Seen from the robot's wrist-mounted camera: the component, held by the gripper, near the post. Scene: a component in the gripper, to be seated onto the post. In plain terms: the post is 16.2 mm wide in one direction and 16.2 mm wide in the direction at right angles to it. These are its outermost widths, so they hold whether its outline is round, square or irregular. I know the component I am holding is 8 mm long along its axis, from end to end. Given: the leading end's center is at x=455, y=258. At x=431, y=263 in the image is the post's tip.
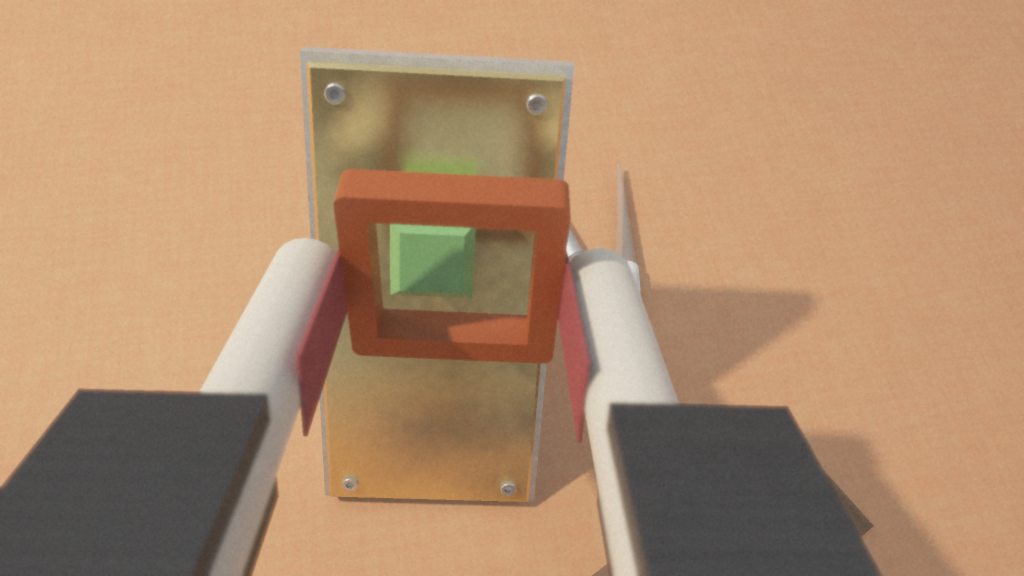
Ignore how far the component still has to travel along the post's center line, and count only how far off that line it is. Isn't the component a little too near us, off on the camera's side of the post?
Yes

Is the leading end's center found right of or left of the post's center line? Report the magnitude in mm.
4 mm right

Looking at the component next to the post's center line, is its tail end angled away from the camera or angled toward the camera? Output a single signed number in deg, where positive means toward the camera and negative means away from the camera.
-17

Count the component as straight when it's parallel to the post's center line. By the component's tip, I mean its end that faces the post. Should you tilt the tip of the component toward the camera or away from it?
away

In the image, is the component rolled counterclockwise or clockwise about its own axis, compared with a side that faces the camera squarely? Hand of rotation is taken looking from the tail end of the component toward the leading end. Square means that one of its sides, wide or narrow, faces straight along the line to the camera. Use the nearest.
counterclockwise

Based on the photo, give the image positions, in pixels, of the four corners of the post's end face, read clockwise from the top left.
x=399, y=233, x=464, y=235, x=462, y=293, x=399, y=290

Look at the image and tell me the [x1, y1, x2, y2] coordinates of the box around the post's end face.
[399, 233, 464, 293]

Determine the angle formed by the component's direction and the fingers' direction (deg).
17

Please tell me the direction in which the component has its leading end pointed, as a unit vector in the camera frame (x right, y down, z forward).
[0.01, -0.69, 0.72]

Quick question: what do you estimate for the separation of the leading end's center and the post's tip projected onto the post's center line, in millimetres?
6

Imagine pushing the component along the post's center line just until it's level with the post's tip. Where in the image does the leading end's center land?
x=456, y=244
